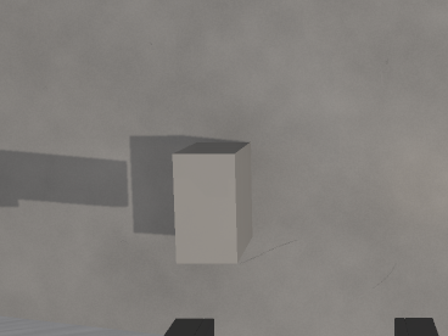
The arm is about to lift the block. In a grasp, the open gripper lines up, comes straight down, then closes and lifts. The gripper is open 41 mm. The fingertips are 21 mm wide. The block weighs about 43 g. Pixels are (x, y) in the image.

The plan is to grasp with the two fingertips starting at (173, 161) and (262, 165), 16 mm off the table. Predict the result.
It's held firmly, and lifts cleanly.
